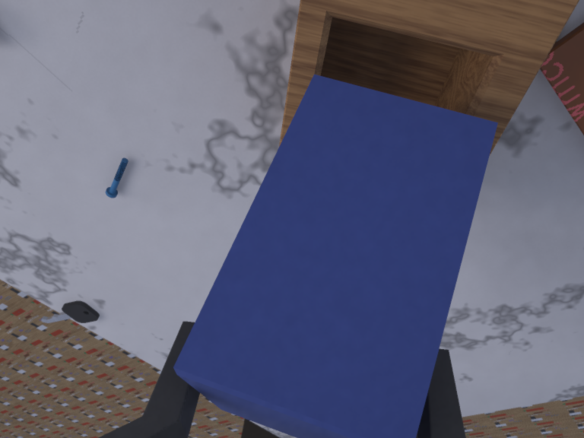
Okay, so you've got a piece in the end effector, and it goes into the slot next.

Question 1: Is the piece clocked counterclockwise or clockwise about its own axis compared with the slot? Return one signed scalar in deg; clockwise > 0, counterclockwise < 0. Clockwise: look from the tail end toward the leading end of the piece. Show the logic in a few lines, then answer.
Across its leading end, its midline runs from (318, 136) to (465, 178)
Matched to the slot, that would run from (318, 130) to (462, 184)
So it's rolled about 7° counterclockwise
Answer: -7

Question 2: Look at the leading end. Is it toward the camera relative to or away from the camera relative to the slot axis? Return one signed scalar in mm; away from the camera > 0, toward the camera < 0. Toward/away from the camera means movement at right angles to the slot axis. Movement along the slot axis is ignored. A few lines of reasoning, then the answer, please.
Leading end at (390, 157), slot at (388, 115)
Gap along the axis ≈ 23.0 mm
Pushed straight in, it lands at (389, 114)
Its miss has a component of 1.6 px toward the camera
Scale that way ≈ 2.83 px/mm
Offset = 1.6 / 2.83 = 0.6 mm
Answer: -0.6

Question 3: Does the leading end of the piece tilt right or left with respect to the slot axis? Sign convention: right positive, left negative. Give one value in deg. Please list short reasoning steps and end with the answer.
Leading end at (390, 157)
50 mm back along its center line: (336, 307)
If it were straight, that would be at (392, 290)
The difference has a component of 59.4 px left
At about 4.18 px/mm, that's 59.4 / 4.18 = 14.2 mm
Its tail end leans asin(14.2 / 50) = 16° that way, so its leading end points right
Answer: 16

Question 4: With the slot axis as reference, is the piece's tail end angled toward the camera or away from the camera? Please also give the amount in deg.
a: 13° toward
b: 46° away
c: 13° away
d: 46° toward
c

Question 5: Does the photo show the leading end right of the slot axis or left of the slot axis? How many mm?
Right, 0.4 mm

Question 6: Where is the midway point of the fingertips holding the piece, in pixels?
(314, 347)

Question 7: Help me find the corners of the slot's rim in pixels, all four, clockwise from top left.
(331, 19), (494, 59), (431, 188), (303, 160)

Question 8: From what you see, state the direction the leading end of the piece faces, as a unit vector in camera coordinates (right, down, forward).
[0.33, -0.87, 0.36]

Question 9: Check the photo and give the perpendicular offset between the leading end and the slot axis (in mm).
0.7 mm
